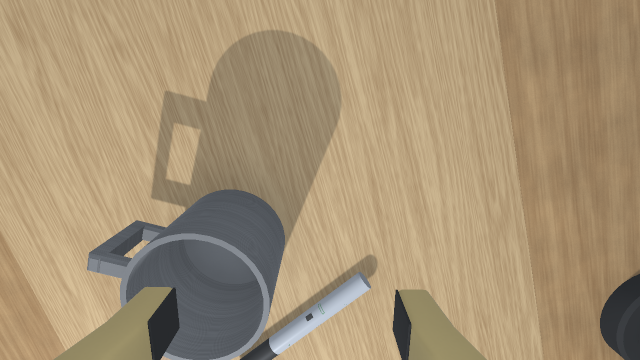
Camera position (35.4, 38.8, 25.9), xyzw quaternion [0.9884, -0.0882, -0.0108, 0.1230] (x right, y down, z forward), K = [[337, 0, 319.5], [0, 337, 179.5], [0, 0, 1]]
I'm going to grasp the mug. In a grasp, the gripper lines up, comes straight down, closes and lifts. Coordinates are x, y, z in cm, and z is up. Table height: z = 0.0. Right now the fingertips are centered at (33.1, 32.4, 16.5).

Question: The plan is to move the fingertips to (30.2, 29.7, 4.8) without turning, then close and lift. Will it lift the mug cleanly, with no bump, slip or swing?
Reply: Yes

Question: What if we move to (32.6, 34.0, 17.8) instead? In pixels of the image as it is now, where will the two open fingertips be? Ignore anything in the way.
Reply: (122, 290) and (377, 293)

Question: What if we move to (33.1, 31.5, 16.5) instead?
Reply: (185, 331) and (397, 334)

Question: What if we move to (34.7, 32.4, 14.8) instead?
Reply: (239, 272) and (427, 274)

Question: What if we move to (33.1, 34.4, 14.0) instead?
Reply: (191, 222) and (373, 224)
